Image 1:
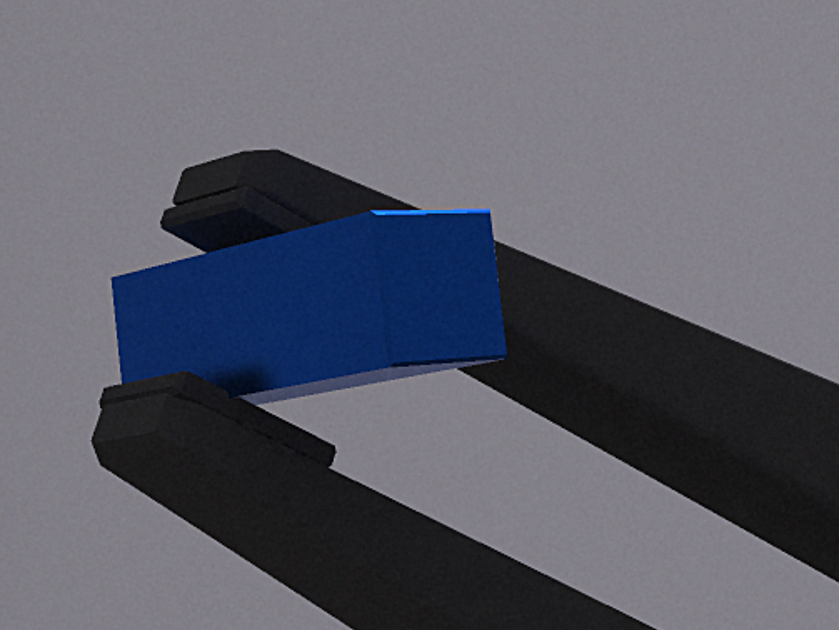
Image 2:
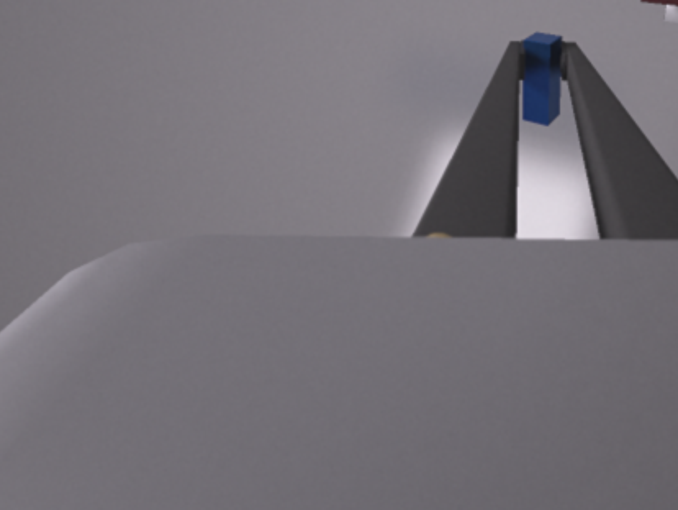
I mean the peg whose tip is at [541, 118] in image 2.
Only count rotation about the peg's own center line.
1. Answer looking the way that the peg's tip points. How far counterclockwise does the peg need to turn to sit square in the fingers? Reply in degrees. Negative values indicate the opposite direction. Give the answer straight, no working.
27

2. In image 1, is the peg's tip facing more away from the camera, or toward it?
toward

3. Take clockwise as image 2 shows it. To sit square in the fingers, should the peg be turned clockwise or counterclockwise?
counterclockwise

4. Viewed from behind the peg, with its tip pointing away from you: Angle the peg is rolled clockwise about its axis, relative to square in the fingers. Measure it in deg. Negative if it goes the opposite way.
27
